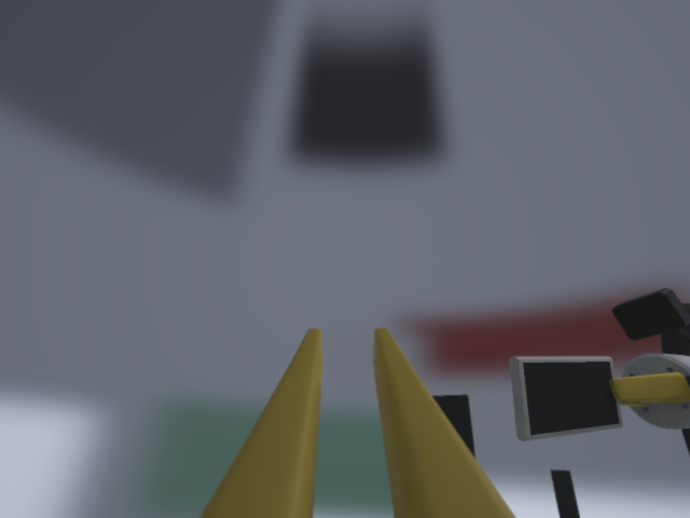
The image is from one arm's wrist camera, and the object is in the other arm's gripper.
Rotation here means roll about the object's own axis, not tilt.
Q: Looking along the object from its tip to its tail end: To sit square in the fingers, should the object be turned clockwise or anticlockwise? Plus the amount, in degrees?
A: 12.8° anticlockwise
